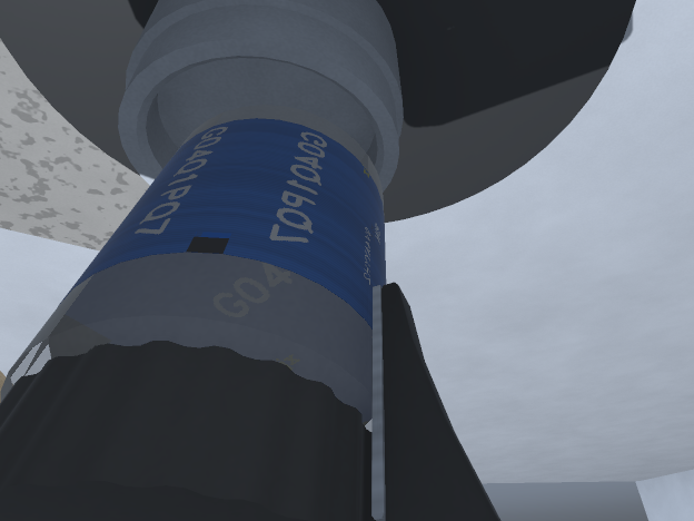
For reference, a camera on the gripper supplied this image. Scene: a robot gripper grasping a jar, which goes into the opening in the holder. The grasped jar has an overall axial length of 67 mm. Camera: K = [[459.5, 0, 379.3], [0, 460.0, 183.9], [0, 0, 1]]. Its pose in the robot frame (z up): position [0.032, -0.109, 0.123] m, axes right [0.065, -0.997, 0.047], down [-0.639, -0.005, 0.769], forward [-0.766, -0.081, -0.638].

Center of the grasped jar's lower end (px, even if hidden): [280, 197]
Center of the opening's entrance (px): [265, 157]
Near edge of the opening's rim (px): [276, 65]
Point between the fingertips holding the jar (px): [243, 339]
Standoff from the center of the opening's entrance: 14.5 mm
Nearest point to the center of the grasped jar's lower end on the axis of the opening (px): [258, 204]
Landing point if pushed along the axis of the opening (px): [286, 149]
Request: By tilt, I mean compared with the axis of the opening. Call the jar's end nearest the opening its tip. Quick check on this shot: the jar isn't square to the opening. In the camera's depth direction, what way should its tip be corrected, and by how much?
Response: Toward the camera, 17°
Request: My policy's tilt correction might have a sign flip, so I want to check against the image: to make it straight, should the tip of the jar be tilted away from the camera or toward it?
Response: The tip should be tilted toward the camera.
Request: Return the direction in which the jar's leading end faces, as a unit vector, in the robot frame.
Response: [-0.31, -0.06, -0.95]
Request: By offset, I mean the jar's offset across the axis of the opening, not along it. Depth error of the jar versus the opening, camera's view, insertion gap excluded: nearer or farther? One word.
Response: nearer
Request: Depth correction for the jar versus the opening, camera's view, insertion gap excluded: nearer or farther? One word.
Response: farther
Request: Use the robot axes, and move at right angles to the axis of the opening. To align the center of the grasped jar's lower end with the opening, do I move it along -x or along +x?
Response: -x
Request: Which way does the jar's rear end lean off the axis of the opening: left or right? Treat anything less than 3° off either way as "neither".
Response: Left
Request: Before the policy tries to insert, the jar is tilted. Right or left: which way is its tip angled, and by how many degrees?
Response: Right, 7 degrees
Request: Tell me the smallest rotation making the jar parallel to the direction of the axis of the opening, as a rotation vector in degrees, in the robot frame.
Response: [3, -18, 0]
